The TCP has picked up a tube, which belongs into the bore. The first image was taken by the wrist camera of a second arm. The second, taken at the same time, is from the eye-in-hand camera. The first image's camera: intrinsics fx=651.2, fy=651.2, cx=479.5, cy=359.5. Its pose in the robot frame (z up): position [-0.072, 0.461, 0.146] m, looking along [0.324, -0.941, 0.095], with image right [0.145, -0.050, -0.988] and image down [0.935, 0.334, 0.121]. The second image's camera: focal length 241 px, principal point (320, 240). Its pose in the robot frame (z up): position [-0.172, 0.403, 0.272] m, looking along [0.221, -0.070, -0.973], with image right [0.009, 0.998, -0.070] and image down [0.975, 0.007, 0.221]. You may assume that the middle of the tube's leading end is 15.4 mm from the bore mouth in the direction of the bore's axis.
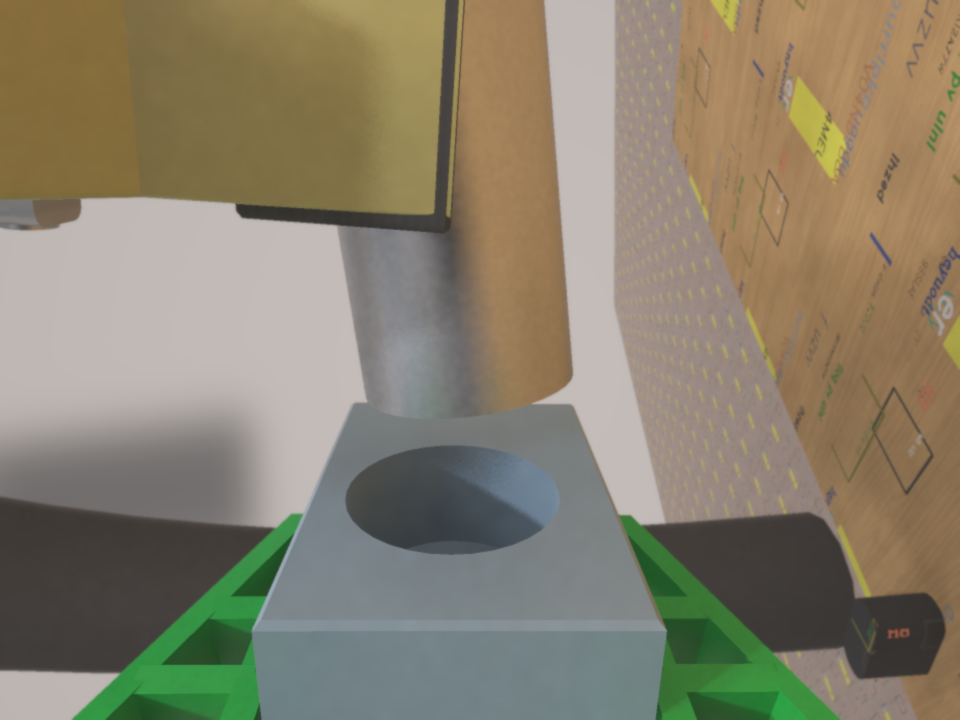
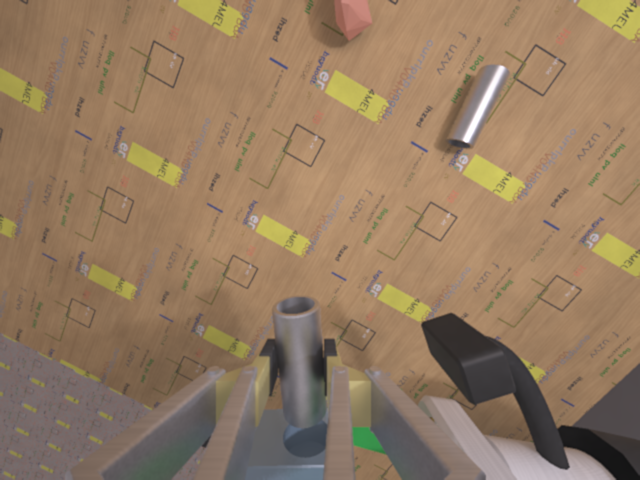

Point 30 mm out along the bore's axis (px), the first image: (454, 266)
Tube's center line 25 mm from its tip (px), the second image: (301, 370)
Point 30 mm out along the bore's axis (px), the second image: (305, 385)
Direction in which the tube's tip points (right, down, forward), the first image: [0.11, 0.96, 0.27]
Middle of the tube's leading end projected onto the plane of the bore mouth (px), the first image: (467, 488)
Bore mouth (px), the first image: (453, 491)
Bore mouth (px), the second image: (306, 434)
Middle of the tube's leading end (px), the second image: (305, 407)
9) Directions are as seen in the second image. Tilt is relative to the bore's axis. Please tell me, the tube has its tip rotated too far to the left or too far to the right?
Too far to the right.
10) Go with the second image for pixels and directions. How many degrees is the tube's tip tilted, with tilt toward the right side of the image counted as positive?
3°
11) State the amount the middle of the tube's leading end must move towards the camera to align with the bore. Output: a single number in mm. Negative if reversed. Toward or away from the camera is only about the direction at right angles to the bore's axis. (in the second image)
2.0
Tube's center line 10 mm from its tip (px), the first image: (459, 302)
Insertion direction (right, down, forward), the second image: [0.02, 1.00, 0.06]
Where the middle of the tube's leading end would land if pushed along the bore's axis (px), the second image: (305, 432)
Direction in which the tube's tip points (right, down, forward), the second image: [0.07, 0.98, 0.19]
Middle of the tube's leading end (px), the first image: (469, 380)
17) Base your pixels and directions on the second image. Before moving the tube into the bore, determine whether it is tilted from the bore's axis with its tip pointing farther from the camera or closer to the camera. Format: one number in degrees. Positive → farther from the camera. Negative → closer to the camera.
7
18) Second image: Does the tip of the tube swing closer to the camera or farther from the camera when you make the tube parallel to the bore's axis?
Closer
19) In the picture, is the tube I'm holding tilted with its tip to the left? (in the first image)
No
